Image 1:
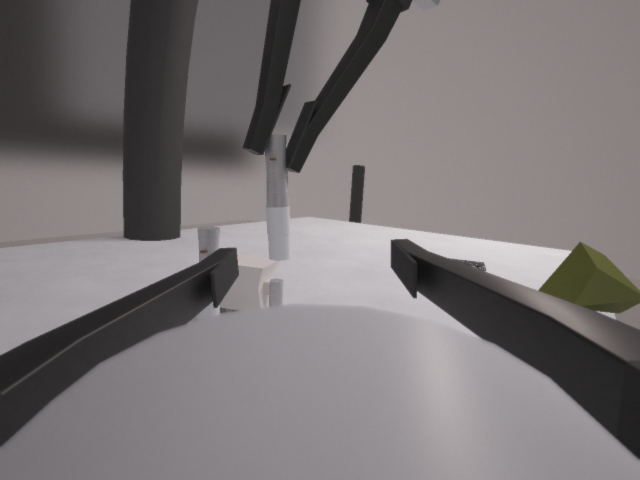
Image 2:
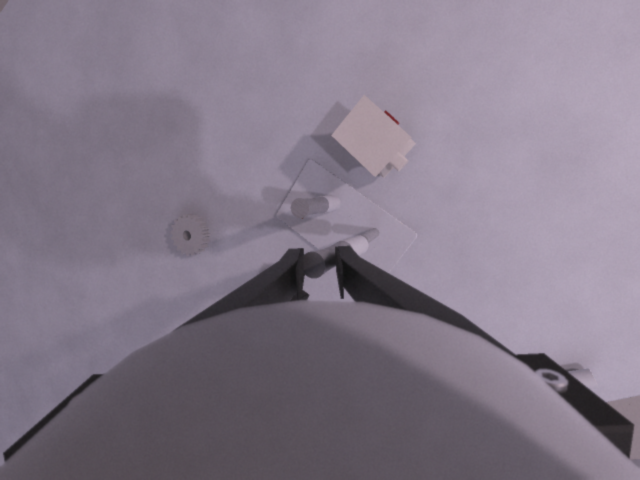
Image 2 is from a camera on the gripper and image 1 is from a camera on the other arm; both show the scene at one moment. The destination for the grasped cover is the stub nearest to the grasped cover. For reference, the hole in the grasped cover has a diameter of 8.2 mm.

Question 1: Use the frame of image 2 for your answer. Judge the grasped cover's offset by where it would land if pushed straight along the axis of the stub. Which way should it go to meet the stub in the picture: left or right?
Left

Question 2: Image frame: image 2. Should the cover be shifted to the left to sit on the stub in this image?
Yes

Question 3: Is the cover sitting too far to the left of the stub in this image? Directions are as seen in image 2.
No

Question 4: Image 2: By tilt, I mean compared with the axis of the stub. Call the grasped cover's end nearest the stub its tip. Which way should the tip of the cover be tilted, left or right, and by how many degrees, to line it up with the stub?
Left, 4.4 degrees

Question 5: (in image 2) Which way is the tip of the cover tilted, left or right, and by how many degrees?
Right, 4.4 degrees
